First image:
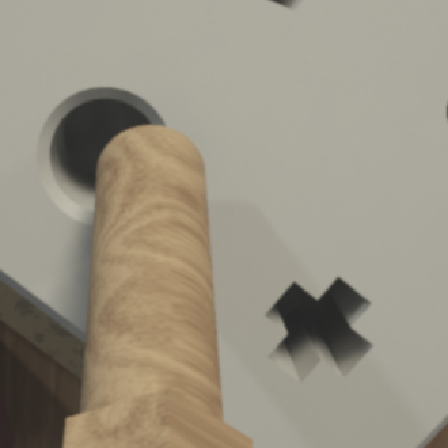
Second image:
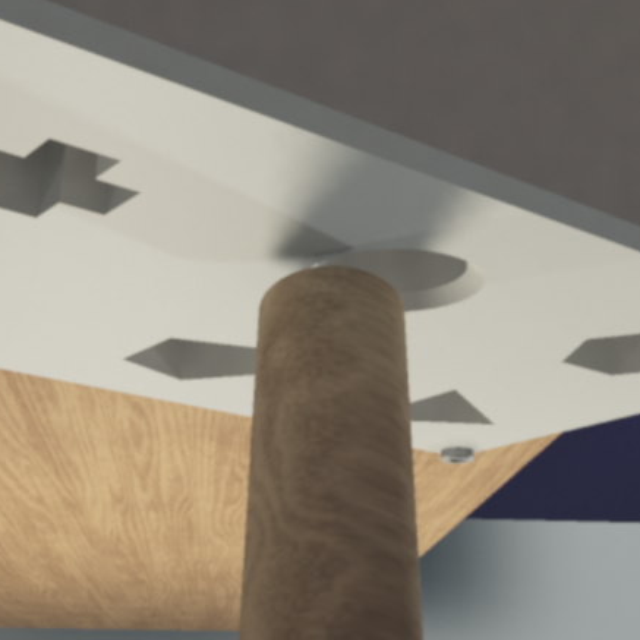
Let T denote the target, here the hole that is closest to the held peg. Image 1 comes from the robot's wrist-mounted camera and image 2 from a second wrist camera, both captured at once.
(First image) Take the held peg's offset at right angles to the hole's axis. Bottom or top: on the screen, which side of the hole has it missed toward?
bottom
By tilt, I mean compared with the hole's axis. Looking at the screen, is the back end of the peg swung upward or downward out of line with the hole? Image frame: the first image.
downward
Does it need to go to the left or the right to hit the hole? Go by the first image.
left
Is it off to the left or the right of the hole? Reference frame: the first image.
right
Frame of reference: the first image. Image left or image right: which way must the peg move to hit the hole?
Image left
